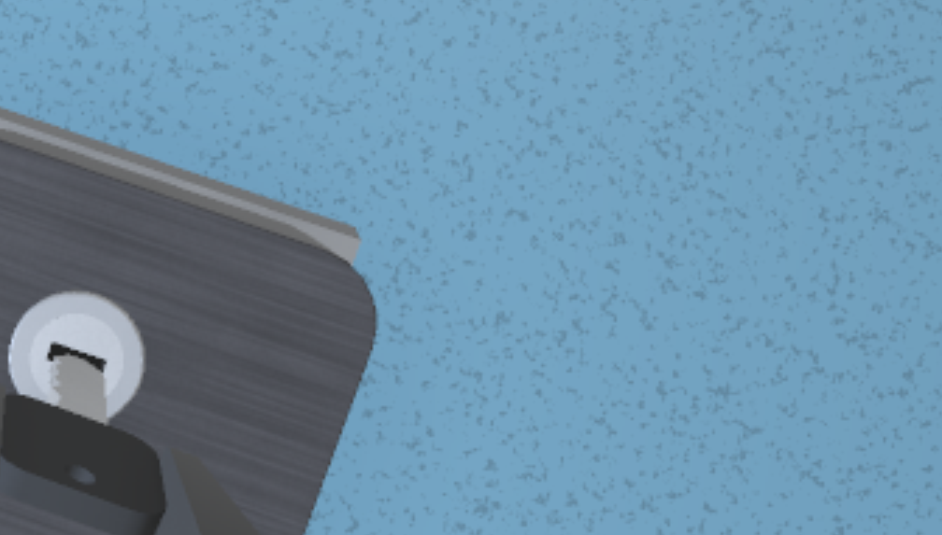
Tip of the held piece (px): [74, 365]
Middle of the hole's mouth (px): [76, 360]
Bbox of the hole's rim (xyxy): [45, 341, 107, 378]
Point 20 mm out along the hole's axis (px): [71, 392]
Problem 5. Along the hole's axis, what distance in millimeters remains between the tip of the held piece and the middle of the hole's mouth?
Can't tell exactly from nearly end-on: probably 0 to 9 mm. A side view would settle it.
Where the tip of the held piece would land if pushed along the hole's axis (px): [74, 364]
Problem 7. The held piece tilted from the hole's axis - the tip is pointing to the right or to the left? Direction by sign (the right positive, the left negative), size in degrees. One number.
-2
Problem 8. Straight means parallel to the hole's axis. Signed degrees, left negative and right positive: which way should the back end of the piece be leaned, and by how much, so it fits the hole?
-2°
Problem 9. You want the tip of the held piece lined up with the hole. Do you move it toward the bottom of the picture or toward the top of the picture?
Up
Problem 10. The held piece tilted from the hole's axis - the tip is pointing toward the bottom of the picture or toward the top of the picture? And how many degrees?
7° up
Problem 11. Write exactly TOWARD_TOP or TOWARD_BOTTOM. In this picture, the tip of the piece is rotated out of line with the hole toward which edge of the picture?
TOWARD_TOP
